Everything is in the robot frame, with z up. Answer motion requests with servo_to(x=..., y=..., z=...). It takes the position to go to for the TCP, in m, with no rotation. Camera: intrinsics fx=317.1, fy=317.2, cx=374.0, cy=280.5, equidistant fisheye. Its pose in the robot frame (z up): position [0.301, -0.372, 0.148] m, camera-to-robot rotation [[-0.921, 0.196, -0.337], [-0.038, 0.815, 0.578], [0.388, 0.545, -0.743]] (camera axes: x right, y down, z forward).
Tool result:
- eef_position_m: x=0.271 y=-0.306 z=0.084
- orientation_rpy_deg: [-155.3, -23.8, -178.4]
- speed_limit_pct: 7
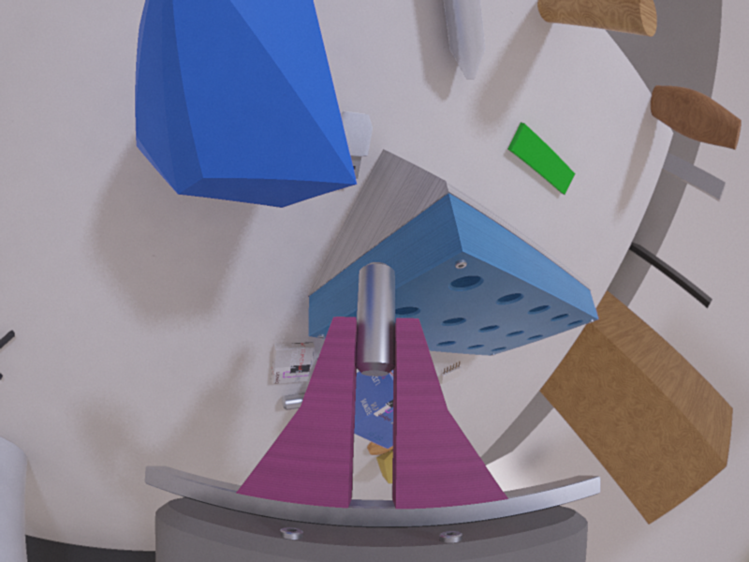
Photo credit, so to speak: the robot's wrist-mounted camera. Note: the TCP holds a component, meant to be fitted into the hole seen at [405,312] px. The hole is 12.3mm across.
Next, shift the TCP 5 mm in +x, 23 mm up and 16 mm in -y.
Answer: servo_to(x=0.276, y=-0.322, z=0.107)
